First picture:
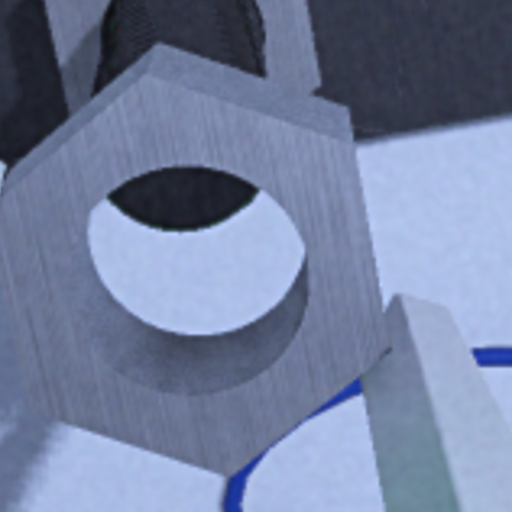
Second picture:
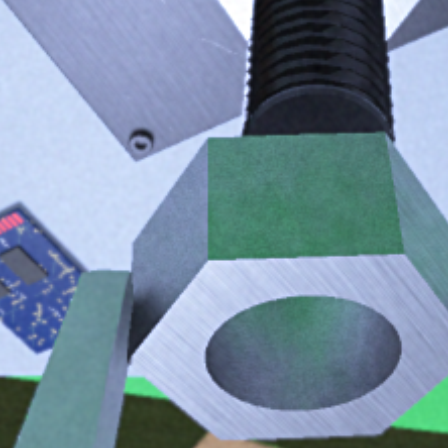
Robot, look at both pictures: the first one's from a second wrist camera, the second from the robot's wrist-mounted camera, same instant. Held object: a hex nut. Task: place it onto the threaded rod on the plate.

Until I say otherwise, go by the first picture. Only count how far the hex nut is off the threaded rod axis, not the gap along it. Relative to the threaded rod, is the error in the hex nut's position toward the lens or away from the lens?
Away from the lens
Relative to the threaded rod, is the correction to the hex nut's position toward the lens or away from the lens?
Toward the lens
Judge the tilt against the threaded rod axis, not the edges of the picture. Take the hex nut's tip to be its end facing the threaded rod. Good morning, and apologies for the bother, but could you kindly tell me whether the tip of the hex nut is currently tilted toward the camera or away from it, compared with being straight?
Away
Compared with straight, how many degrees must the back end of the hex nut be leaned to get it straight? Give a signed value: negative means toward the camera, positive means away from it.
+6°
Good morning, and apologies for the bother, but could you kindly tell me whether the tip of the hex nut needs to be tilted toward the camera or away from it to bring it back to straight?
Toward
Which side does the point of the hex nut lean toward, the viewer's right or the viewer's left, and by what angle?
The viewer's right, 3°
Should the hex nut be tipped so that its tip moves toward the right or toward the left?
Its tip should move toward the left.
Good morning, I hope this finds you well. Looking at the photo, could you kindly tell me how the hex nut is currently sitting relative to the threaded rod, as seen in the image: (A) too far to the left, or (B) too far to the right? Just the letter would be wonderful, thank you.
B
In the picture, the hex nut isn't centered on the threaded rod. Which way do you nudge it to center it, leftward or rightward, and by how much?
Leftward, 2.3 mm
